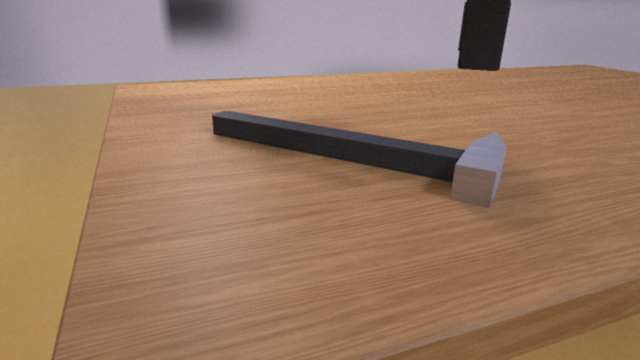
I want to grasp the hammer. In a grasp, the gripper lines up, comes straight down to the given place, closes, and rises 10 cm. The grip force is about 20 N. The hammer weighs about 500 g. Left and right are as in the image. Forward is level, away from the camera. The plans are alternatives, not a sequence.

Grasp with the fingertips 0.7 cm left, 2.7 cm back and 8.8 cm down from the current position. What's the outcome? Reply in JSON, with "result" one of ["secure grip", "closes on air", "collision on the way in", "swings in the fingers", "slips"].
{"result": "collision on the way in"}

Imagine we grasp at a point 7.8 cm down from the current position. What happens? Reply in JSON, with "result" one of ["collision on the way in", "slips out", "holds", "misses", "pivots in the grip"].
{"result": "holds"}

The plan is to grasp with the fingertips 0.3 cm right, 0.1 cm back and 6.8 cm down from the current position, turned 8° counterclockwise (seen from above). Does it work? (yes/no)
no

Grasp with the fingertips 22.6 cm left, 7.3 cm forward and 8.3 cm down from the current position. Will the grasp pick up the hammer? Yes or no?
No

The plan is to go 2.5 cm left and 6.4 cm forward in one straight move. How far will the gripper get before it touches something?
All the way
